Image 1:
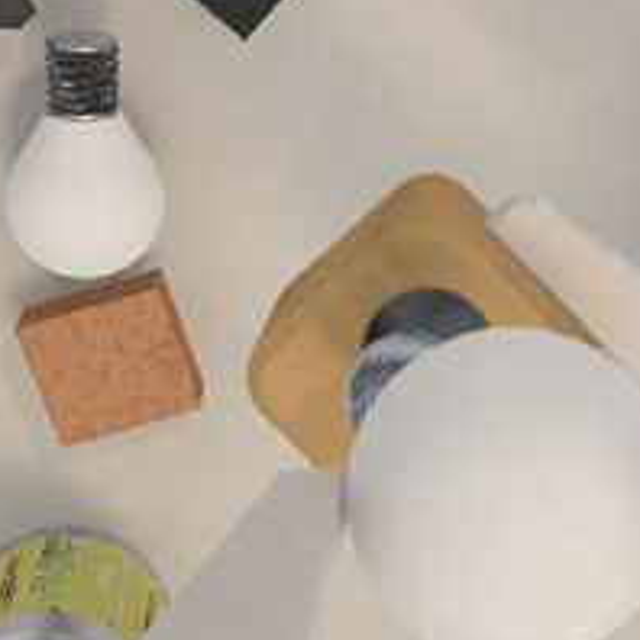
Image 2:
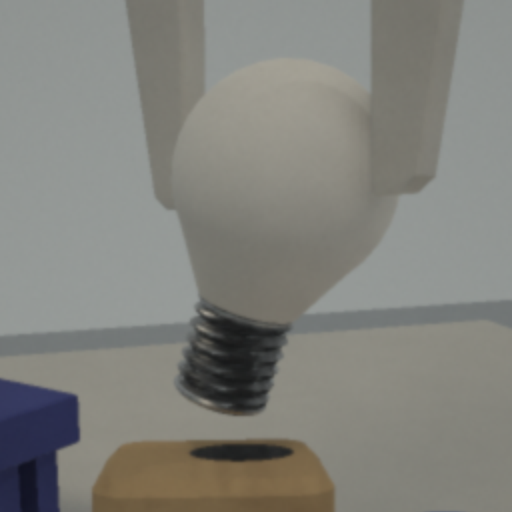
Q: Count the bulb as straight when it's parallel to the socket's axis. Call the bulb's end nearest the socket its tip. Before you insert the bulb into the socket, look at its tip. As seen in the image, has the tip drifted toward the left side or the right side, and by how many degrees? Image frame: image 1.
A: The left side, 21 degrees
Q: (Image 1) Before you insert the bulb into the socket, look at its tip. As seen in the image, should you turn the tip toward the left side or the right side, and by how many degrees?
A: The right side, 21 degrees
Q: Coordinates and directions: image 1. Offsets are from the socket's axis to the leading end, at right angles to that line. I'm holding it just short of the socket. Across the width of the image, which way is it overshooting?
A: To the left.
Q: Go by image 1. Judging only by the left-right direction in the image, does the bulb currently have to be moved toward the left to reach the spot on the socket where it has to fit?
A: No
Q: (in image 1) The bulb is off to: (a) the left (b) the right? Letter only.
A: a
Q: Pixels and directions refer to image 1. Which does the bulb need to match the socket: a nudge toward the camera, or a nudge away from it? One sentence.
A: It needs a nudge toward the camera.
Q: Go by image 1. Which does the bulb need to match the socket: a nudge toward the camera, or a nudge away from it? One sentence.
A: It needs a nudge toward the camera.
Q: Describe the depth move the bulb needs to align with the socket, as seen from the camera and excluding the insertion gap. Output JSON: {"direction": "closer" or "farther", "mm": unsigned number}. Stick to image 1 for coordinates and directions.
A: {"direction": "closer", "mm": 2}
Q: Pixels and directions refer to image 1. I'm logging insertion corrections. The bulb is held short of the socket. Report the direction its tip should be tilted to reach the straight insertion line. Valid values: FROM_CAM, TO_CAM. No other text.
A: TO_CAM
